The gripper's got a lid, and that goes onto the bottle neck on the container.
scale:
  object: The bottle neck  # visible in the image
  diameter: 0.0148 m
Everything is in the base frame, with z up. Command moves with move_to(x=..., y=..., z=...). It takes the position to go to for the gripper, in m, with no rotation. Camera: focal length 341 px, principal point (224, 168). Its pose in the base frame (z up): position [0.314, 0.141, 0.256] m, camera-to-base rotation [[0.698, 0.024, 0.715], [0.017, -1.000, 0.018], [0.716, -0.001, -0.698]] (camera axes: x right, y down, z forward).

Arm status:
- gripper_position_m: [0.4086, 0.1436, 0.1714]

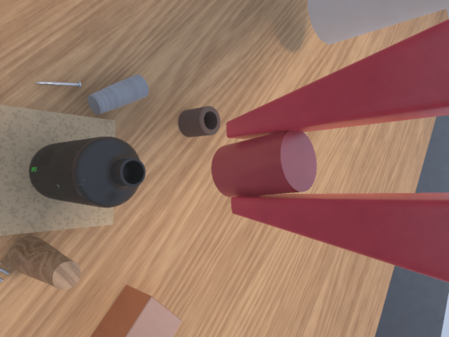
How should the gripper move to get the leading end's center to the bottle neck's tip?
move_to(x=0.4038, y=0.1426, z=0.1083)
